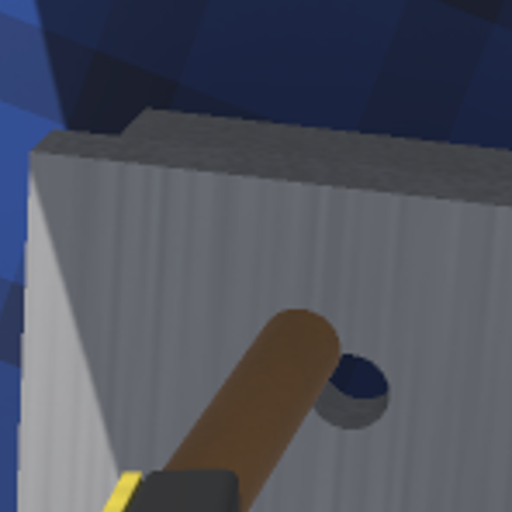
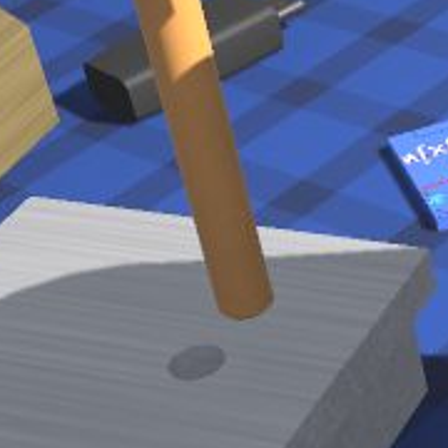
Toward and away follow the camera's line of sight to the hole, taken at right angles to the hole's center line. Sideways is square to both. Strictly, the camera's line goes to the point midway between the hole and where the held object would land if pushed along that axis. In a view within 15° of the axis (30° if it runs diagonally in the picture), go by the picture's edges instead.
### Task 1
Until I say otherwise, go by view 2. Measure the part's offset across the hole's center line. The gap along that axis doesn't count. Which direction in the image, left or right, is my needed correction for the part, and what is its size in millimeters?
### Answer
Left, 7 mm
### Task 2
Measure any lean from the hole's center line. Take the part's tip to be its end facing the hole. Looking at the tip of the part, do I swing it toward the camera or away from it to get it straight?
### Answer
Away
